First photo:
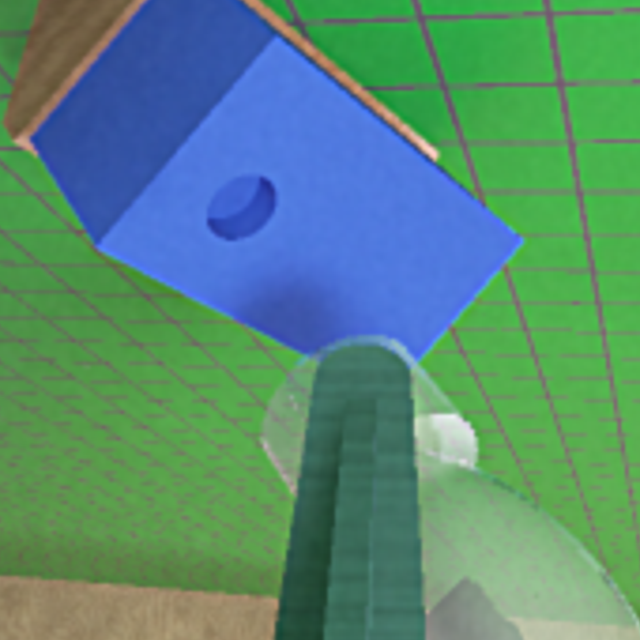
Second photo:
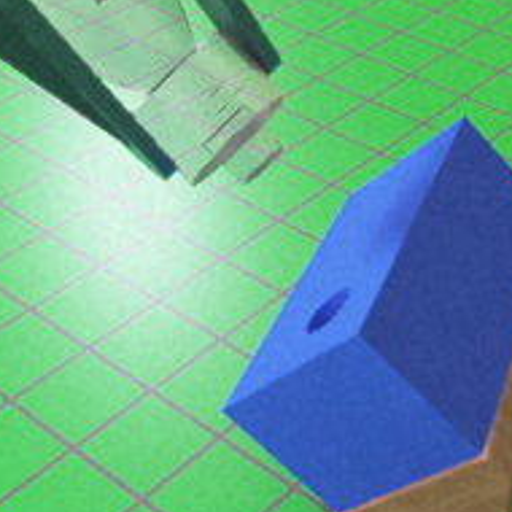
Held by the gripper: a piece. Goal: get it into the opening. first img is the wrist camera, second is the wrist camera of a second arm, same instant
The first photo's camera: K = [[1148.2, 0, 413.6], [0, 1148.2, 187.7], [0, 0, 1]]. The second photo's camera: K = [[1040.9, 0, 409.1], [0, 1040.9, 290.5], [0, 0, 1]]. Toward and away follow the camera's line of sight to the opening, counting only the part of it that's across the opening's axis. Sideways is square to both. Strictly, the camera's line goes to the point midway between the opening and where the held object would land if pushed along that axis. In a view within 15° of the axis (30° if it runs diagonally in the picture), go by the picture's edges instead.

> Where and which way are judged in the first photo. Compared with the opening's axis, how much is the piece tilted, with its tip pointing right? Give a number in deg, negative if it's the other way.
1
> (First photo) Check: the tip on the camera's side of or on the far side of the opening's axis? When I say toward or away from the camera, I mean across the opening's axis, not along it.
far side
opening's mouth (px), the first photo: [242, 207]
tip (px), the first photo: [317, 374]
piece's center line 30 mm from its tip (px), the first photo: [462, 568]
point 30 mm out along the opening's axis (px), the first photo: [362, 352]
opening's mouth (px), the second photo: [328, 310]
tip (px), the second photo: [263, 165]
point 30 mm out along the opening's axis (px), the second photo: [185, 171]
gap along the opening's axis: 23 mm
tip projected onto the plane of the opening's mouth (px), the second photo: [368, 271]
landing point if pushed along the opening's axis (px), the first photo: [233, 265]
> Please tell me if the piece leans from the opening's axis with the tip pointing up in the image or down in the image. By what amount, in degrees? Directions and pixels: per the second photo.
down, 1°
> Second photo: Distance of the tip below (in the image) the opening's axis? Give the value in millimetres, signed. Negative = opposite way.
-9
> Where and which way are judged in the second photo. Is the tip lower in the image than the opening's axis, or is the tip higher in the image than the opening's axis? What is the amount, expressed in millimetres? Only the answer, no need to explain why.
higher, 9 mm
